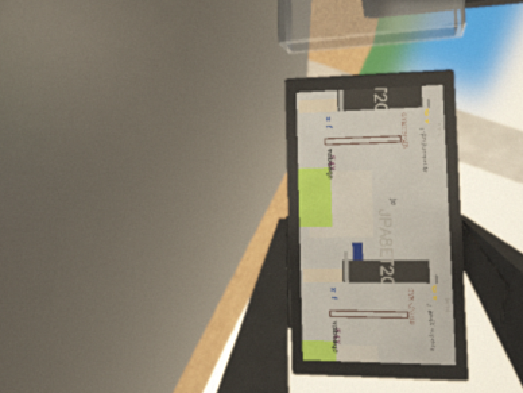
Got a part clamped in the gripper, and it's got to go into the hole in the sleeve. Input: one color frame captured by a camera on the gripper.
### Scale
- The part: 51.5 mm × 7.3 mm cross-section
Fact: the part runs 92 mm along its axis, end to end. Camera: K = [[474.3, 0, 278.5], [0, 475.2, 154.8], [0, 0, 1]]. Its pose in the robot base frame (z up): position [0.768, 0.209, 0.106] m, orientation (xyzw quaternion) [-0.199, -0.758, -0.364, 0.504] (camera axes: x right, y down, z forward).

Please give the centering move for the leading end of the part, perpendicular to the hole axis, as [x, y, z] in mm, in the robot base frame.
[-2.2, 2.2, 0.8]
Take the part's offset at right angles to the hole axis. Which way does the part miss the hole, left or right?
left
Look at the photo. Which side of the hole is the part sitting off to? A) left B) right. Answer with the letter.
A
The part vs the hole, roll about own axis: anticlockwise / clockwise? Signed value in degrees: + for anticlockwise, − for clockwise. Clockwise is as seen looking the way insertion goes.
-6.5
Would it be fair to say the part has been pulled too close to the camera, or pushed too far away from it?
pulled
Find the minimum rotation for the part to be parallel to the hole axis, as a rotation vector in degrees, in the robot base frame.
[0, 0, -1]
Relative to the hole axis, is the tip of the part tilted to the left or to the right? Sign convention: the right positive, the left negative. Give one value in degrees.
-0.3
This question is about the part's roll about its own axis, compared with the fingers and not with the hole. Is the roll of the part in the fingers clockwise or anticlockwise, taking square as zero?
Anticlockwise
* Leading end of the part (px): (366, 75)
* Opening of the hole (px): (368, 40)
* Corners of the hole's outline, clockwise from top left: (285, 44), (457, 26), (454, 36), (292, 51)
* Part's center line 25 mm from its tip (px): (369, 154)
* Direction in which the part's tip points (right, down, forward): [-0.02, -1.00, 0.07]
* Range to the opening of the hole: 16.1 cm
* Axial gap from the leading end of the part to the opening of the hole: 12.4 mm
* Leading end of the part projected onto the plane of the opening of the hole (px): (365, 37)
